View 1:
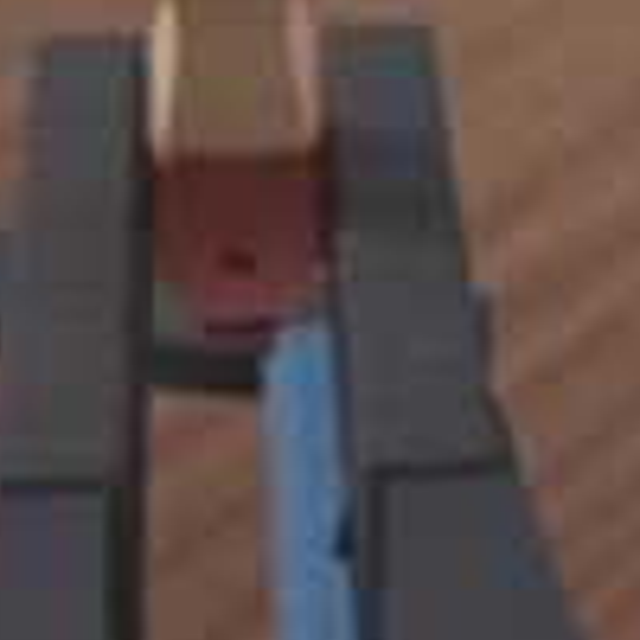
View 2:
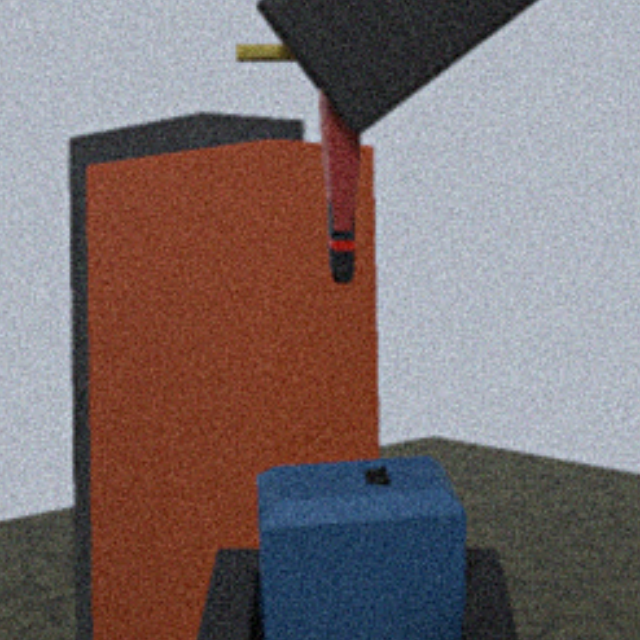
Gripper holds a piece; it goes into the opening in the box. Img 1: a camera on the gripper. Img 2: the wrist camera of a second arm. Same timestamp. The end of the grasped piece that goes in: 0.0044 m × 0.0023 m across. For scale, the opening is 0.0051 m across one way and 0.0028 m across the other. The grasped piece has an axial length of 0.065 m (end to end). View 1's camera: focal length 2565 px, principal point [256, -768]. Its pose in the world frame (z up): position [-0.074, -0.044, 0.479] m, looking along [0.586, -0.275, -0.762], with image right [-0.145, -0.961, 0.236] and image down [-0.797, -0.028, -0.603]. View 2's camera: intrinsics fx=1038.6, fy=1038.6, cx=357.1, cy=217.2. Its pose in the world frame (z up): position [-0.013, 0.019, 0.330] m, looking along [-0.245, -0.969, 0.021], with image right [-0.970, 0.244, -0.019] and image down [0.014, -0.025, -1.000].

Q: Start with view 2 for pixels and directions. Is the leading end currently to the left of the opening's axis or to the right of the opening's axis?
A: left
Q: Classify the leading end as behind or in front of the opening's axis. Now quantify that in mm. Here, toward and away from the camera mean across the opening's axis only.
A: in front, 8.6 mm
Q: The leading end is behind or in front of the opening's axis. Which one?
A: in front
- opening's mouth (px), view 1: [369, 533]
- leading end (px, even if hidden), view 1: [240, 340]
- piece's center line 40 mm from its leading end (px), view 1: [233, 87]
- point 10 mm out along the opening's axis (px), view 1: [374, 495]
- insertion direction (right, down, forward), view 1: [0.00, 0.63, 0.78]
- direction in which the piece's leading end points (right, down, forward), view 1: [0.00, 0.63, 0.78]
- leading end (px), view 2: [341, 280]
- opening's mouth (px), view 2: [376, 476]
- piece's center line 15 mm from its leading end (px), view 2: [340, 136]
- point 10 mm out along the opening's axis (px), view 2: [376, 396]
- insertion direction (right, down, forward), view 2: [0.00, 0.98, 0.22]
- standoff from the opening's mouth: 26.4 mm
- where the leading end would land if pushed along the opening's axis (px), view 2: [343, 513]
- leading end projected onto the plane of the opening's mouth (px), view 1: [244, 457]
